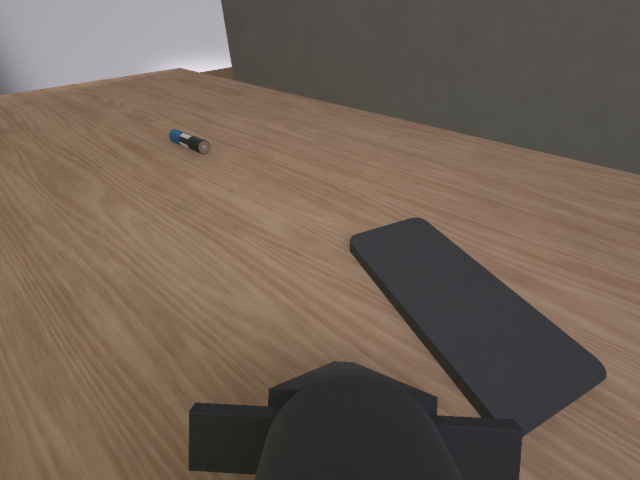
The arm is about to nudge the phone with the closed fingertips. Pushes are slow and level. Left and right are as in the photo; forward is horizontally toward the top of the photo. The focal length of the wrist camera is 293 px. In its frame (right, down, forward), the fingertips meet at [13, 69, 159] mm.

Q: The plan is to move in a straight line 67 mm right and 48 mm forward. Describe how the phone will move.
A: It slides along with almost no turn.

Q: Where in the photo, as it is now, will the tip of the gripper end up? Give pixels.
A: [439, 297]

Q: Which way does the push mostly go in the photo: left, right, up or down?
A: right

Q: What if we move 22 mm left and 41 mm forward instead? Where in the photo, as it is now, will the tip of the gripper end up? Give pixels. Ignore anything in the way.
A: [306, 305]

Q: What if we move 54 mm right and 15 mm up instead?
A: [450, 352]

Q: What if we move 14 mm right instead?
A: [369, 366]
